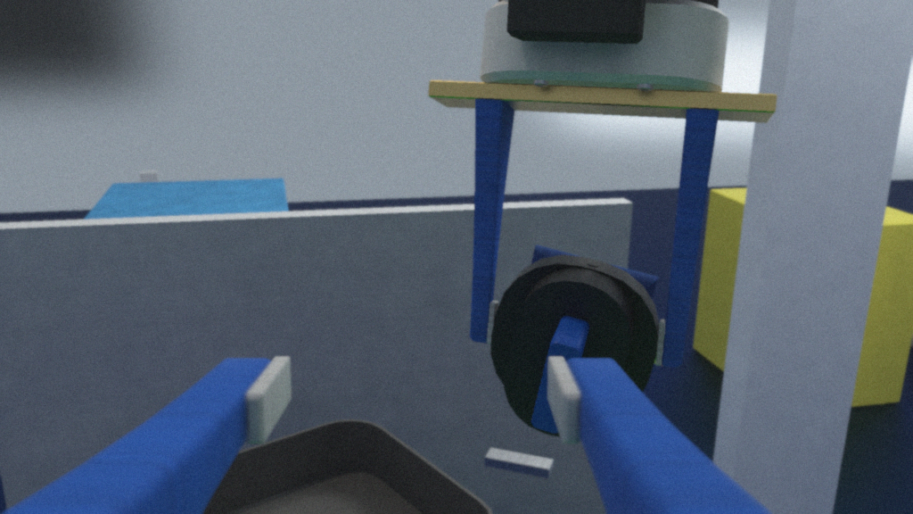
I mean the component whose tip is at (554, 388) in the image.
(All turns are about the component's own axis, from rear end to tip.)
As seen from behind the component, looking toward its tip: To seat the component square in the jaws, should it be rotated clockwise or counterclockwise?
clockwise
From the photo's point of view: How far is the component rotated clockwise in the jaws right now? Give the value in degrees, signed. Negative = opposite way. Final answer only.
10.0
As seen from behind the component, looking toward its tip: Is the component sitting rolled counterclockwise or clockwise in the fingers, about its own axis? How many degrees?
counterclockwise, 10.0°
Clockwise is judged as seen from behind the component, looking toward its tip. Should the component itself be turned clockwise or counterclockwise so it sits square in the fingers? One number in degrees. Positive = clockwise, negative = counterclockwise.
10.0
